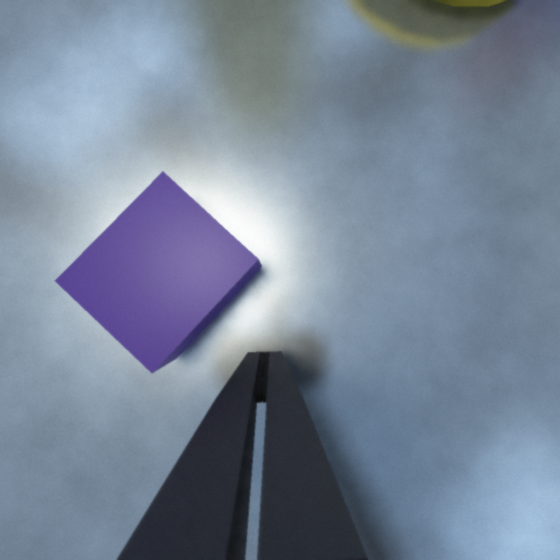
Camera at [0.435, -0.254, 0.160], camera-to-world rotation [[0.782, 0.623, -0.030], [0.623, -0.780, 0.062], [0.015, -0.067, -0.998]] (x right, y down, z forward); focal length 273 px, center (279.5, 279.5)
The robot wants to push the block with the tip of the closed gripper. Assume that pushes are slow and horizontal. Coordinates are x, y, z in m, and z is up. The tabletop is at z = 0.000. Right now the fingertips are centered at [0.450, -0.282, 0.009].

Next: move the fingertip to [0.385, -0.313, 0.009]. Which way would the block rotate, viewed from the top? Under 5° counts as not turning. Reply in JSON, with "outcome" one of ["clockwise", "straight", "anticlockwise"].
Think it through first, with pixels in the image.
The push goes from [265, 354] to [137, 325].
In the image, it goes mostly left.
The center of mass is at [170, 272]. Projected to the push's height, it's at [175, 274].
The push's line passes below the center of mass.
Pushing left, below the center of mass, turns it clockwise.
Answer: {"outcome": "clockwise"}
